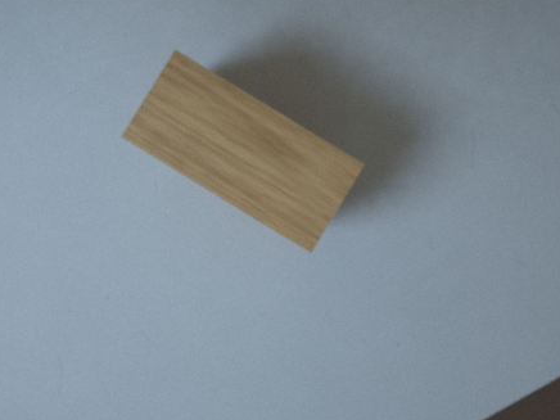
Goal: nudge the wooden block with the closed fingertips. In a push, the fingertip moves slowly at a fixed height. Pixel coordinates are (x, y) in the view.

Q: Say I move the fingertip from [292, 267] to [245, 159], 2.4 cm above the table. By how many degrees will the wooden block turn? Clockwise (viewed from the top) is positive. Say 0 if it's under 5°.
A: -28
